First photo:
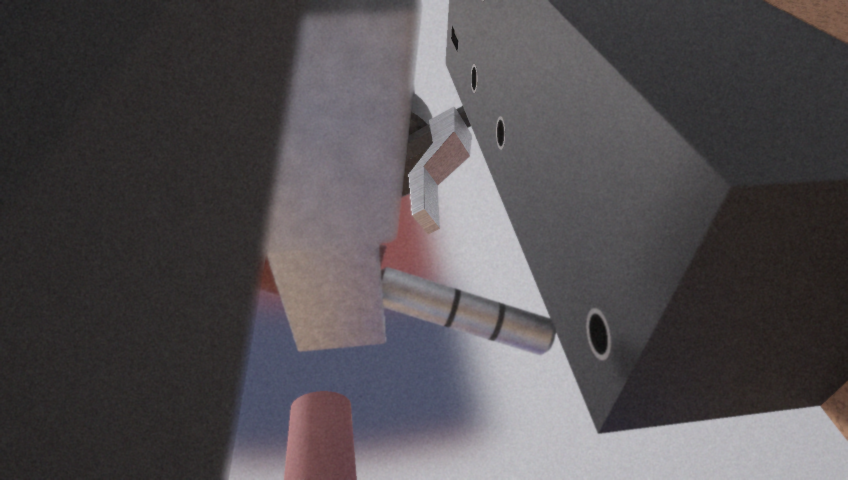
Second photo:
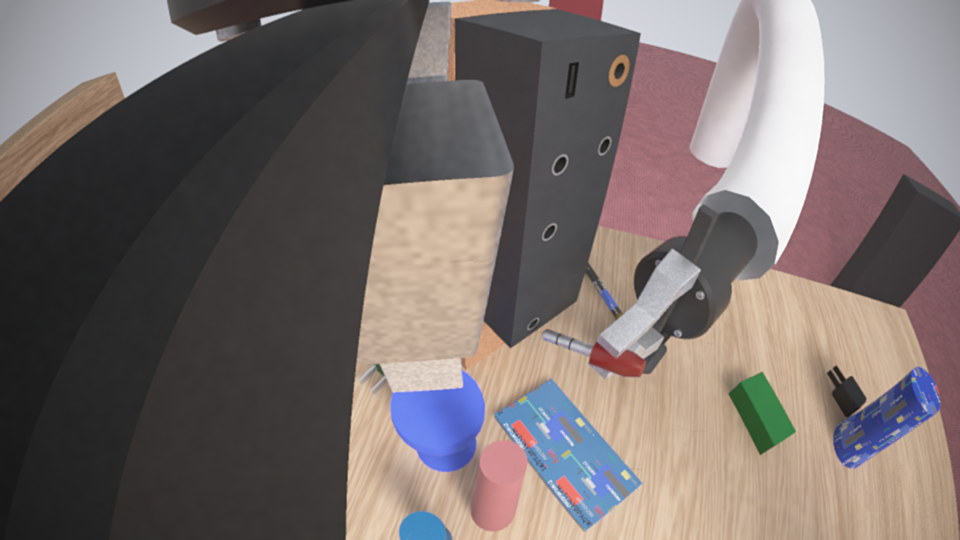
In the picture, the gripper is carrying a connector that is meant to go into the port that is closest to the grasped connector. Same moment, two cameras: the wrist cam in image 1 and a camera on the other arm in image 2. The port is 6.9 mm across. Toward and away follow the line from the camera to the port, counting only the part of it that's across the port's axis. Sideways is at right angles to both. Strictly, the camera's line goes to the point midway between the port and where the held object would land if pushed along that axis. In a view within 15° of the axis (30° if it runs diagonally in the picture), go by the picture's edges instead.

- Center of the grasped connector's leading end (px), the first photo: (550, 338)
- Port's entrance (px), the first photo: (598, 333)
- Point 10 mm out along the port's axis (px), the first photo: (540, 339)
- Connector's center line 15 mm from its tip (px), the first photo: (463, 311)
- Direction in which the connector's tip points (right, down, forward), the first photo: [0.95, 0.30, 0.05]
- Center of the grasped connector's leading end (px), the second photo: (544, 333)
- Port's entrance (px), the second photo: (533, 323)
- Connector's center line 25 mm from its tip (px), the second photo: (586, 349)
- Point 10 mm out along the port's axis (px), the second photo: (546, 336)
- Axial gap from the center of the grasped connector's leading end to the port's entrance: 8.4 mm
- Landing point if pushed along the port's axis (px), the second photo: (533, 323)
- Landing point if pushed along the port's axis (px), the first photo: (598, 333)
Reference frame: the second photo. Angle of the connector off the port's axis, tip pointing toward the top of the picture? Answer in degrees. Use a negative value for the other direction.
-20
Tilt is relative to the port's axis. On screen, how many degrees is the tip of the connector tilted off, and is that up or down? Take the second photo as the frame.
20°, down
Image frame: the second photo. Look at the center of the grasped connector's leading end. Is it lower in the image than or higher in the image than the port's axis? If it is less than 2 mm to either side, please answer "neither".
neither
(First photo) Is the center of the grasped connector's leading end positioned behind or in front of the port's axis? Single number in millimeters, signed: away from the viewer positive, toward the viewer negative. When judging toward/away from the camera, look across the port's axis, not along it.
-0.1
